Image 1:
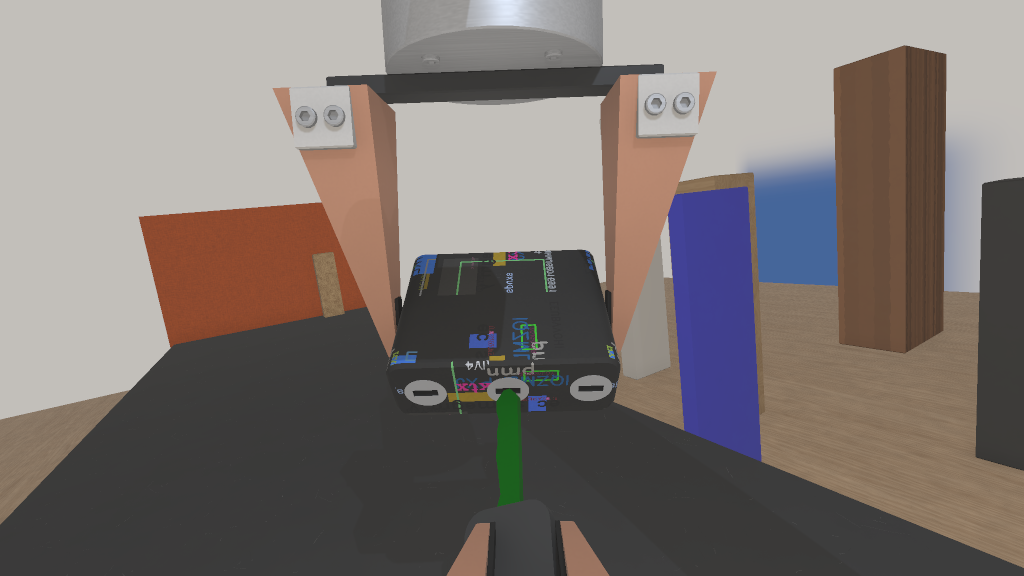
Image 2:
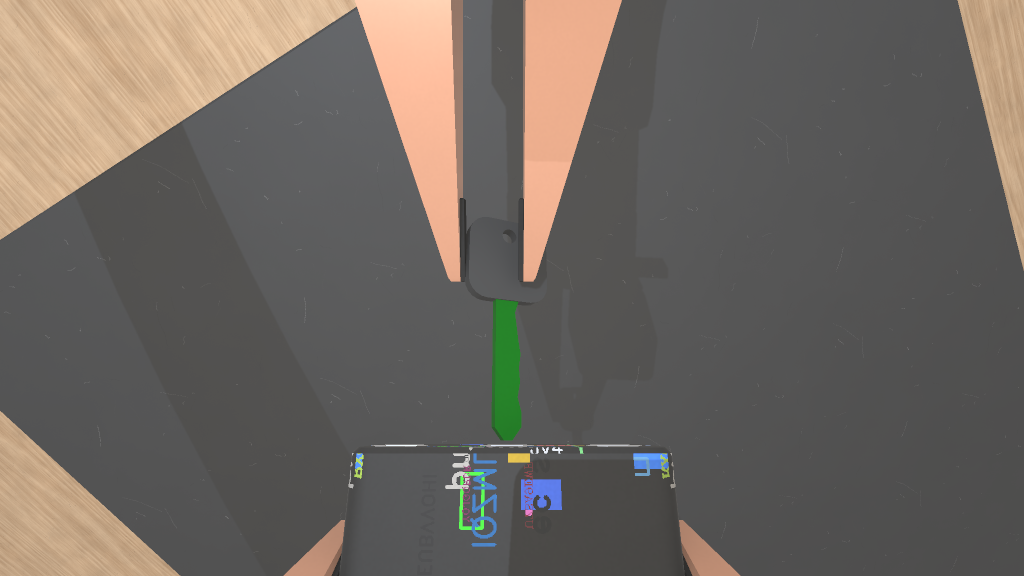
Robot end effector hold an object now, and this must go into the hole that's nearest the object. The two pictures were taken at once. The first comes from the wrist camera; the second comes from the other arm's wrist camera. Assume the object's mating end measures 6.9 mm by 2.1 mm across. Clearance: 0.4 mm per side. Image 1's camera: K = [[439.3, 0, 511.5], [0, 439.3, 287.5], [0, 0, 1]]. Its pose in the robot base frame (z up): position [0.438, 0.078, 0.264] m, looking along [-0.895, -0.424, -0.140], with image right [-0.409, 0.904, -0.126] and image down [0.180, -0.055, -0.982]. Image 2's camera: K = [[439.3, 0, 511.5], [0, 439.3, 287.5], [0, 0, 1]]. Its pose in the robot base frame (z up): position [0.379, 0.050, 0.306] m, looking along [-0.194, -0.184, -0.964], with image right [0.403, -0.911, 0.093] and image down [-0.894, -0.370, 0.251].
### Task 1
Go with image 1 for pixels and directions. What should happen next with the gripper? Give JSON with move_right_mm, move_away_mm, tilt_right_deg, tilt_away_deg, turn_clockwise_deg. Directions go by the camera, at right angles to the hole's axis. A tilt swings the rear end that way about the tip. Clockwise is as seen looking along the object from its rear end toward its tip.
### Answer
{"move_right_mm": -0.1, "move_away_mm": 1.3, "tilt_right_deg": 0, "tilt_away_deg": 0, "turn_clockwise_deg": 25}

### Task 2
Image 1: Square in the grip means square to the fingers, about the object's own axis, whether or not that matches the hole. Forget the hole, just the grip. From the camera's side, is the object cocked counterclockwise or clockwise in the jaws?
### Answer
counterclockwise

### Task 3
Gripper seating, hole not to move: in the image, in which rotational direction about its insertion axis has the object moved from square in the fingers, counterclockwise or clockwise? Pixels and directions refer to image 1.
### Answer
Counterclockwise
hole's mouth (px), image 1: x=508, y=390
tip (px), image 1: x=508, y=391
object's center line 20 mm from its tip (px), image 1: x=508, y=453
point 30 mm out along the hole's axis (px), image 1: x=508, y=489
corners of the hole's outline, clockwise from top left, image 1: x=495, y=388, x=520, y=387, x=520, y=393, x=495, y=393
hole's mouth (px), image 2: x=506, y=445
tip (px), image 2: x=506, y=440
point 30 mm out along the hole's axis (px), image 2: x=507, y=321
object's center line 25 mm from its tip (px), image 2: x=506, y=335
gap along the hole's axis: 1.1 mm
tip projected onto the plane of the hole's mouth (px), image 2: x=506, y=445
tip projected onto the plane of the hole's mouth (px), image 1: x=508, y=388
